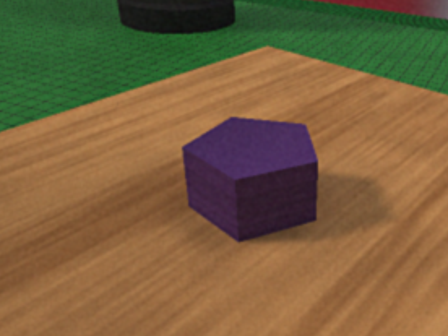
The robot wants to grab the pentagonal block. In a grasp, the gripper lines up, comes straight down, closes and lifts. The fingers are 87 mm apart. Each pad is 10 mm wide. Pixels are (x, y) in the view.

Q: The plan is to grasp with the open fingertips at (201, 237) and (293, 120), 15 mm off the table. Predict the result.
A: It's held firmly, and lifts cleanly.
